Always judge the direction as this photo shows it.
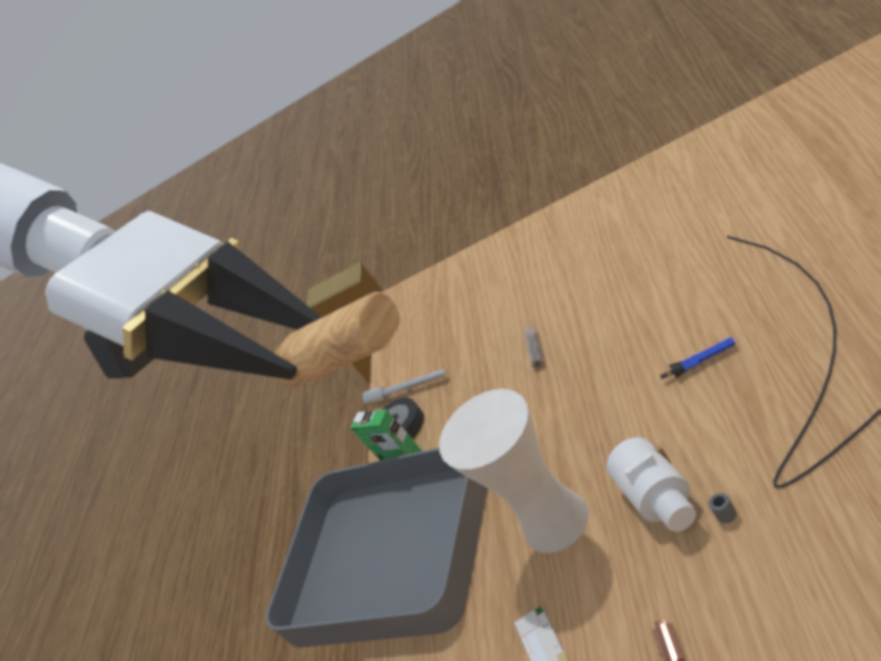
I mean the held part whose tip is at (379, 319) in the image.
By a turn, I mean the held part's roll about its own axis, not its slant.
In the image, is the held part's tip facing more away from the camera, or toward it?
toward

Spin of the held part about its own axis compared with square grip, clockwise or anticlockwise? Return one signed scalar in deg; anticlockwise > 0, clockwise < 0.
4
